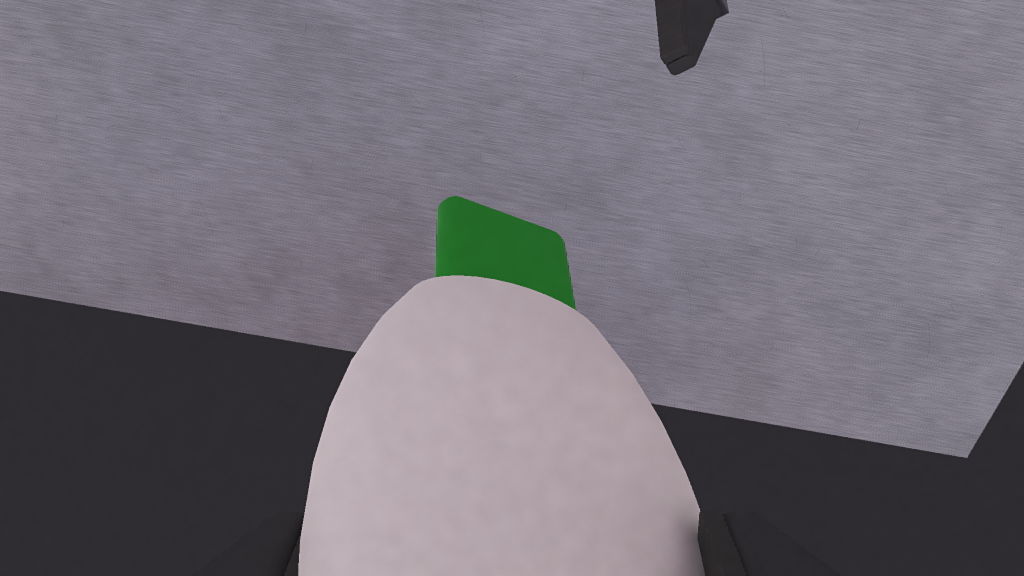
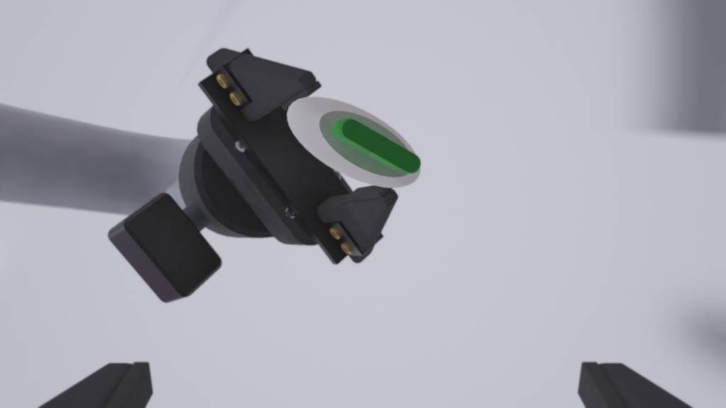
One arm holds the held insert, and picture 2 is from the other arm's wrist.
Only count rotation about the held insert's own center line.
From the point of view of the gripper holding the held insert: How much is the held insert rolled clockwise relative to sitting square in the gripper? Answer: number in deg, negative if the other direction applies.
25
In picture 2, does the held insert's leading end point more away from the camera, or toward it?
Toward
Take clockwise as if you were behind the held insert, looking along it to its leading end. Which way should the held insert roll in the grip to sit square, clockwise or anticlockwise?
Anticlockwise
